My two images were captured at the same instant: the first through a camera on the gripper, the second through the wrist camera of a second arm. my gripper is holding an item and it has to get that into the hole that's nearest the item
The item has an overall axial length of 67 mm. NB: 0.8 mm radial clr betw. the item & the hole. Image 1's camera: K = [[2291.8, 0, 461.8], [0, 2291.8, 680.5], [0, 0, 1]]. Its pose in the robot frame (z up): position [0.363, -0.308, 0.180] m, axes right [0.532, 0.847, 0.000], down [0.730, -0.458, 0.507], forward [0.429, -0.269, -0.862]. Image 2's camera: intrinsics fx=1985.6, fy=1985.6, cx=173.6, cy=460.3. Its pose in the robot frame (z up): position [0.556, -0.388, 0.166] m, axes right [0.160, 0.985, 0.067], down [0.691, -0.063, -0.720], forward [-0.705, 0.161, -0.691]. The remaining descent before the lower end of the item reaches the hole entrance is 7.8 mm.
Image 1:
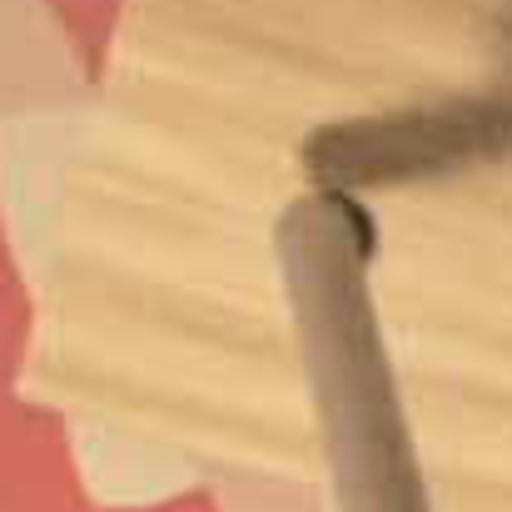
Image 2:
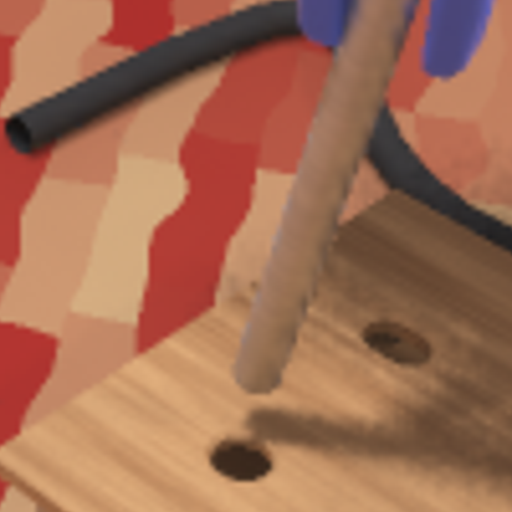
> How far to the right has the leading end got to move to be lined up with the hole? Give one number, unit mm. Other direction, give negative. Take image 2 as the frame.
-0.3
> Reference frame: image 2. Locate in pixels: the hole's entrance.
(242, 455)
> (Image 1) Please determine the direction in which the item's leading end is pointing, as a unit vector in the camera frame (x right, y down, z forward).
[-0.18, -0.65, 0.74]
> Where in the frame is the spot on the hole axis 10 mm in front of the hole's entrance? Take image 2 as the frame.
(251, 385)
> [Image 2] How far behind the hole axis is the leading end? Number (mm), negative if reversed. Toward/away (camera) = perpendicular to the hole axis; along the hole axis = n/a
3.9
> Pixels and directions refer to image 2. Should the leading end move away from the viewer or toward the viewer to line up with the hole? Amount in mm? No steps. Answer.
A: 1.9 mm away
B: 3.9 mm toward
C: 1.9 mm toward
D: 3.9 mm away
B
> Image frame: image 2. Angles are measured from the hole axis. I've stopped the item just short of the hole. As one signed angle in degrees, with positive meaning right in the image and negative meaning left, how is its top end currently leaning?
7°
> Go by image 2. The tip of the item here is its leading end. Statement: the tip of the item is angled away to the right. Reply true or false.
false
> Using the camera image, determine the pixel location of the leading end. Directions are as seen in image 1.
(310, 224)
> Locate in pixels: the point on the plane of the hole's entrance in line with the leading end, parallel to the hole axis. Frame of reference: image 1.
(316, 188)
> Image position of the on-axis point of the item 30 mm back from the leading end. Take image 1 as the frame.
(376, 477)
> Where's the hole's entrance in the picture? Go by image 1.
(329, 239)
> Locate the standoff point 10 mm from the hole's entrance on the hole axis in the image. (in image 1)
(321, 288)
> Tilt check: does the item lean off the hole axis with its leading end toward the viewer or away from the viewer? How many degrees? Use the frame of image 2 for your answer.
away, 14 degrees
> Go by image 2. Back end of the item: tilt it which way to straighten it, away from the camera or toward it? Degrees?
Away from the camera, 14°
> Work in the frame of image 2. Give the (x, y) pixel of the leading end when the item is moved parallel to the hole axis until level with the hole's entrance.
(248, 431)
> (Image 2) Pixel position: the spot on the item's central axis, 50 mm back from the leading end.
(367, 52)
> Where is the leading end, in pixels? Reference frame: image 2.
(255, 377)
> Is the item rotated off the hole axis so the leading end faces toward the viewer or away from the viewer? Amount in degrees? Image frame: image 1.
toward, 9 degrees
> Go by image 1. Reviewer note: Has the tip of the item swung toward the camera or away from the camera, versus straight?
The tip has swung 9° toward the camera.
